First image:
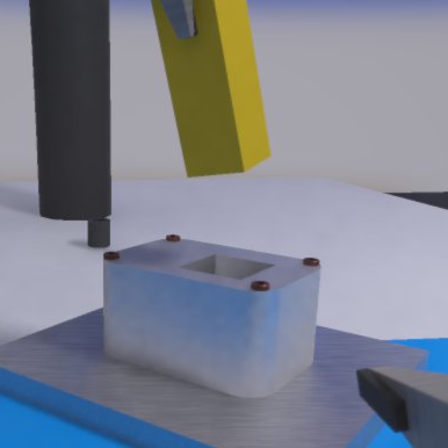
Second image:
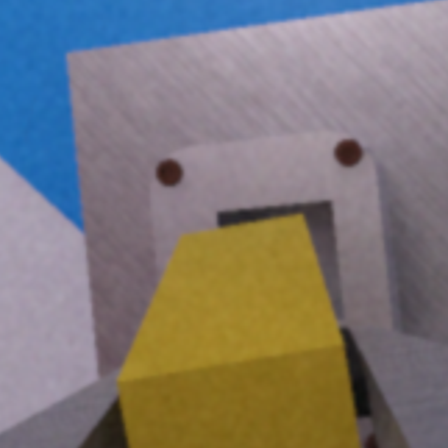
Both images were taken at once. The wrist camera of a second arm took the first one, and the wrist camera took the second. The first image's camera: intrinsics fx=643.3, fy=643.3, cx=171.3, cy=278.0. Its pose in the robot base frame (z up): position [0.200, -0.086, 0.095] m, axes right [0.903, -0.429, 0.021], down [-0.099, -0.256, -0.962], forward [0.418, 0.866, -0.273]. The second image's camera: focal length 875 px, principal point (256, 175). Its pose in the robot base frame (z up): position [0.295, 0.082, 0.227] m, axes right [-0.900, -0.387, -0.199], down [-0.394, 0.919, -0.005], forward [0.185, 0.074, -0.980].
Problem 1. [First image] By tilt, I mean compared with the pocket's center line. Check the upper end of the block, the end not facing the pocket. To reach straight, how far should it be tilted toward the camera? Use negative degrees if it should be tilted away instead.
-4.9°
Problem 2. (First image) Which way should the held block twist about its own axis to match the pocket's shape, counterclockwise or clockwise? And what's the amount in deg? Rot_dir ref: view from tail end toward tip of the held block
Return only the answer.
3.1° clockwise
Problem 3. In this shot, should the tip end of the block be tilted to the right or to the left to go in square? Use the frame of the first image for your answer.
It should be tilted to the left.
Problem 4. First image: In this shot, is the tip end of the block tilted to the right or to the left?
It's tilted to the right.
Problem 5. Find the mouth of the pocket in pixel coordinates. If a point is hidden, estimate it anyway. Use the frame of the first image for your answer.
(227, 266)
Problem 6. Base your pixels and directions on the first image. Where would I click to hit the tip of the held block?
(229, 166)
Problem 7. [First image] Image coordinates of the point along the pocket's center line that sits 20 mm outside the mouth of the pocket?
(229, 212)
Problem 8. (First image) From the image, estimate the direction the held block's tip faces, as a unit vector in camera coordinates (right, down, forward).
[0.21, 0.92, 0.33]
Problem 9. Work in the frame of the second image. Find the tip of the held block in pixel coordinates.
(252, 283)
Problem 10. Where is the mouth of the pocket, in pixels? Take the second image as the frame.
(279, 264)
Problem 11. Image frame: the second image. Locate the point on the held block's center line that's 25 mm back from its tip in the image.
(251, 324)
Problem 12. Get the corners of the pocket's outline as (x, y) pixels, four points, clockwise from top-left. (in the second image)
(216, 211), (332, 199), (344, 319), (228, 328)
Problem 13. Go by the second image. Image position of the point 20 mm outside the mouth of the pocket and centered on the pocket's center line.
(262, 274)
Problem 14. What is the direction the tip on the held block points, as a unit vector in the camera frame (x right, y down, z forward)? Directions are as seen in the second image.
[0.00, -0.13, 0.99]
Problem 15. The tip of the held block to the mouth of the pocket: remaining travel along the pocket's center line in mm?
36.6 mm
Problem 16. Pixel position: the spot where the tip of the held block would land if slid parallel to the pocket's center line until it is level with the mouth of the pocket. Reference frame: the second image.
(285, 264)
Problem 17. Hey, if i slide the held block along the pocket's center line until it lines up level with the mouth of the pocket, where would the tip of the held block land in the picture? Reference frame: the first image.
(225, 266)
